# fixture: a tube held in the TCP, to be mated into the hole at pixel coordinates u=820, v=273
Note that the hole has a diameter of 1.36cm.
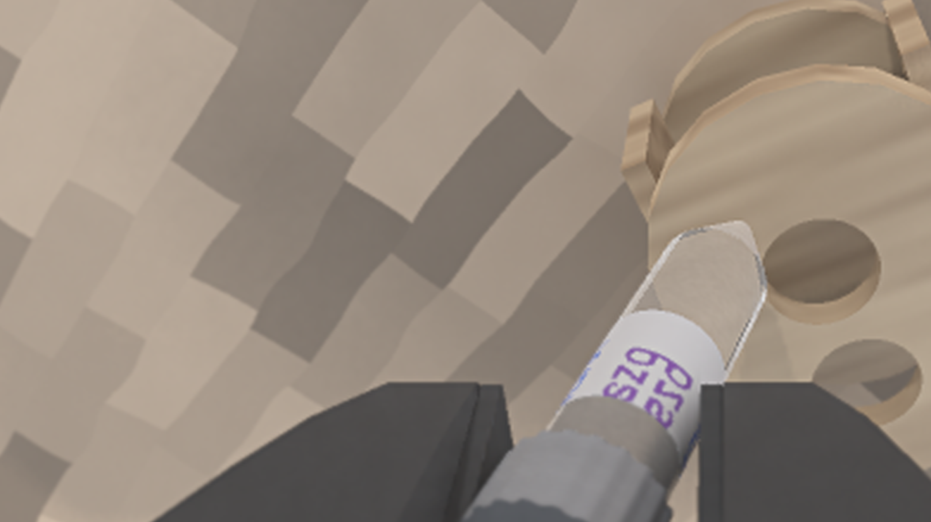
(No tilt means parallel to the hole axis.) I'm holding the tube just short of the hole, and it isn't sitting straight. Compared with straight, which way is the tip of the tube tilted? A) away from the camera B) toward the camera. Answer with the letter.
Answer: A
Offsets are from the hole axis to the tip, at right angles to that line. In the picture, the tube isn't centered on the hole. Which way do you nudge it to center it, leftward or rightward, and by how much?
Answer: Rightward, 8 mm
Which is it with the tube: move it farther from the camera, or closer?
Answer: Move it farther from the camera, 10 mm.
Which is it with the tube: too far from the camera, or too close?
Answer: Too close to the camera, 10 mm.
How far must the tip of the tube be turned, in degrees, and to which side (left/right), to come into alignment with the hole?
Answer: 16 degrees, left
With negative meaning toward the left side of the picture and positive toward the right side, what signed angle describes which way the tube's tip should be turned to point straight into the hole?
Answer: -16°
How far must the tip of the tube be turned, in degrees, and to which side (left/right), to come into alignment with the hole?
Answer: 16 degrees, left
